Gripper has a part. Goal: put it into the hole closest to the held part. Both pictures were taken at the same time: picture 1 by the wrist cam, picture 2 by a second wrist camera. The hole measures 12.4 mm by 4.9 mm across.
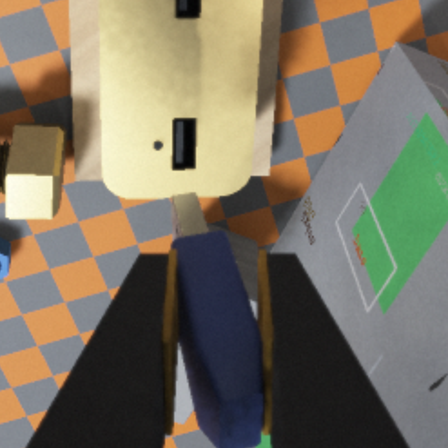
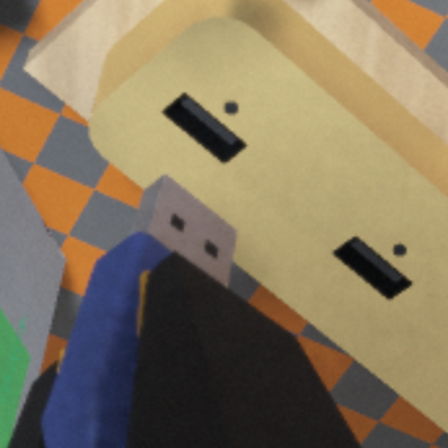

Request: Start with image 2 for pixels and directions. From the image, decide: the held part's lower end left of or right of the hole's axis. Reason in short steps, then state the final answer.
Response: Tip at (190, 210), hole at (204, 128)
Gap along the axis ≈ 19.6 mm
Pushed straight in, it lands at (199, 115)
Its miss has a component of 6.4 px left
Scale that way ≈ 7.22 px/mm
Offset = 6.4 / 7.22 = 0.9 mm
Answer: Left
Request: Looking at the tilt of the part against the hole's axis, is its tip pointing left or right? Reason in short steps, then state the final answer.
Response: Tip at (190, 210)
10 mm back along its center line: (175, 273)
If it were straight, that would be at (185, 269)
The difference has a component of 10.2 px left
At about 8.8 px/mm, that's 10.2 / 8.8 = 1.2 mm
Its rear end leans asin(1.2 / 10) = 7° that way, so its tip points right
Answer: Right
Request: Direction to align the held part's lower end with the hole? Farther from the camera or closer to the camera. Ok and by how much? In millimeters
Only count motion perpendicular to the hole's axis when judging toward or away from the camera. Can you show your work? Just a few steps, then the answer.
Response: Image 2: tip at (190, 210), hole at (204, 128)
Image 1: tip at (184, 219), hole at (184, 144)
Let g be the gap along the axis, d the offset away from image 2's camera, and s the offset to the right in image 2
s ≈ -0.9 mm
In image 2 it looks 9.8 mm out along the axis: 0.59 g + 0.81 d = 9.8
In image 1 it looks 12.8 mm out along the axis: 0.58 g - 0.46 d - 0.68 s = 12.8
Solving: g = 19.4 mm, d = -2.0 mm
Answer: Farther, 2.0 mm
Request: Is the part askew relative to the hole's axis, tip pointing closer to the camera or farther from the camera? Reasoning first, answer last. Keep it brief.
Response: Tip at (190, 210)
10 mm back along its center line: (175, 273)
If it were straight, that would be at (185, 269)
The difference has a component of 5.8 px farther from the camera
At about 6.79 px/mm, that's 5.8 / 6.79 = 0.9 mm
Its rear end leans asin(0.9 / 10) = 5° that way, so its tip points closer to the camera
Answer: Closer
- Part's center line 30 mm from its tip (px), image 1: (225, 367)
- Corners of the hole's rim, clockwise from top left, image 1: (172, 118), (197, 117), (195, 169), (171, 170)
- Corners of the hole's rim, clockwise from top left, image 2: (160, 112), (184, 91), (248, 145), (224, 164)
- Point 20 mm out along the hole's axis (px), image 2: (196, 226)
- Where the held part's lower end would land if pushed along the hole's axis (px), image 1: (178, 153)
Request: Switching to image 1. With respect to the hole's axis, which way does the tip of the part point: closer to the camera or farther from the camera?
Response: Closer
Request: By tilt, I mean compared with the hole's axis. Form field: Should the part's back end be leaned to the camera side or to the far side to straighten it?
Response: The back end should be leaned 3° to the camera side.
